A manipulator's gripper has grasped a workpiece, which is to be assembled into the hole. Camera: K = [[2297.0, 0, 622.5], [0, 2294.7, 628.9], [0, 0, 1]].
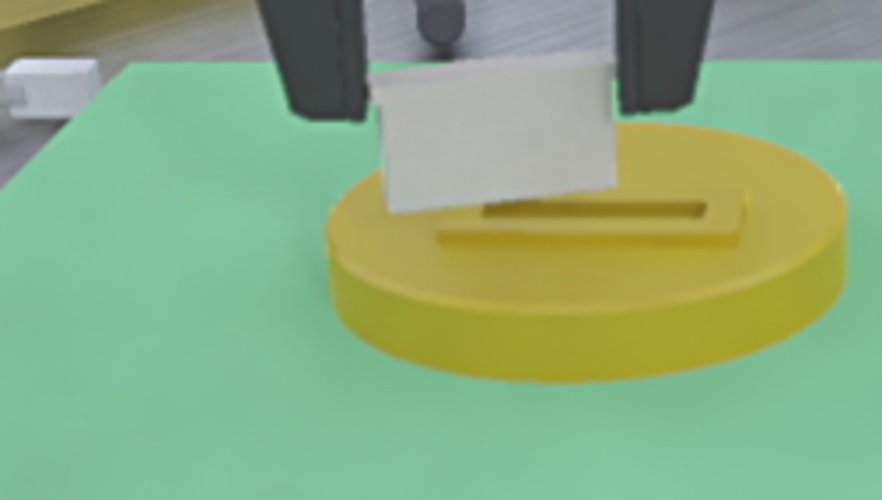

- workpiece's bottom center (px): [500, 194]
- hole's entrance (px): [593, 209]
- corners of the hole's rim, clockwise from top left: [486, 199], [708, 201], [703, 219], [477, 217]
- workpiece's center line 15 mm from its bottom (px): [491, 69]
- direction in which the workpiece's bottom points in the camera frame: [0.04, 0.86, 0.51]
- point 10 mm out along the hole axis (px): [589, 130]
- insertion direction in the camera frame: [0.04, 0.86, 0.51]
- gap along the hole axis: 5.9 mm
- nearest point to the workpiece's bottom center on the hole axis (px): [591, 163]
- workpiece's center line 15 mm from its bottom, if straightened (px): [491, 69]
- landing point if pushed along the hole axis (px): [504, 241]

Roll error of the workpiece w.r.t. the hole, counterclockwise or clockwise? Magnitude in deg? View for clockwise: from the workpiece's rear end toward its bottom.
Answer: counterclockwise, 20°

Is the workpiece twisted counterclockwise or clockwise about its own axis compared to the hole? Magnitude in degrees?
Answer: counterclockwise, 20°

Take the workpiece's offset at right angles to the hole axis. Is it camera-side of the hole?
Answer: Yes.

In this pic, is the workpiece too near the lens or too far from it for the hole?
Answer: Too near

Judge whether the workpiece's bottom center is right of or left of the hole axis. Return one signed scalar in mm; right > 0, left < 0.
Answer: -11.0

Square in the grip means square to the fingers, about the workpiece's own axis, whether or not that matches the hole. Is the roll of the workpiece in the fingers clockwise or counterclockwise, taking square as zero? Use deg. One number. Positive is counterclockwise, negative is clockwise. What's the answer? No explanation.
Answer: +10
